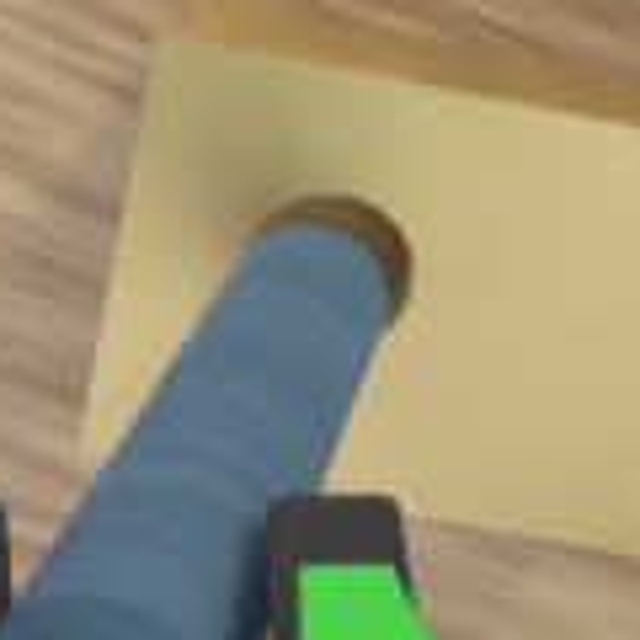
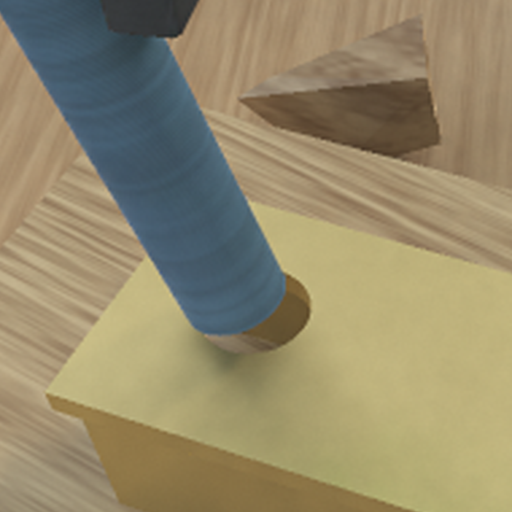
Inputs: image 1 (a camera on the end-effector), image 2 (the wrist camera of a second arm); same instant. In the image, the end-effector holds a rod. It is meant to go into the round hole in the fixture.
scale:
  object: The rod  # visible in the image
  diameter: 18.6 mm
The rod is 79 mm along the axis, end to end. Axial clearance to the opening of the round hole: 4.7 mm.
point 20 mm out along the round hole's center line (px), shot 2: (236, 232)
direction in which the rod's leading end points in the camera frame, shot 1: [0.21, -0.33, 0.92]
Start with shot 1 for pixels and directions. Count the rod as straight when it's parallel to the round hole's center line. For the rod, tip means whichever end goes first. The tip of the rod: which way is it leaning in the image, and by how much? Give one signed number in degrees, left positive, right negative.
-12°
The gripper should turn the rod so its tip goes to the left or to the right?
So the tip goes to the left.
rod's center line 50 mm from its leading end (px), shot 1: (200, 510)
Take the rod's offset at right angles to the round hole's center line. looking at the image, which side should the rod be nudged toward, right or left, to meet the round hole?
right
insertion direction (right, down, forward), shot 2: [-0.02, 0.61, 0.79]
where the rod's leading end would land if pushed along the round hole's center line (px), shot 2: (240, 313)
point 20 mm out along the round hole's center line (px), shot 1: (335, 343)
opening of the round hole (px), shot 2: (255, 310)
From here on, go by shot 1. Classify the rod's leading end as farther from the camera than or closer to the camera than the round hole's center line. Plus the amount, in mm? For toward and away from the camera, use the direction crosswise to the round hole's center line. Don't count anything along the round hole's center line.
farther, 0.9 mm
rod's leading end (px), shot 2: (235, 296)
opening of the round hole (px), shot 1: (328, 274)
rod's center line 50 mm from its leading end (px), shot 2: (108, 67)
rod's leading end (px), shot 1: (308, 298)
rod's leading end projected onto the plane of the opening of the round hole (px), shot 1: (307, 283)
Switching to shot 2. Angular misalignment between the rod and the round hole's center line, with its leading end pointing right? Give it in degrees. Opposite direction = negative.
11
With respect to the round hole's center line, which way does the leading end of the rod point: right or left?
right
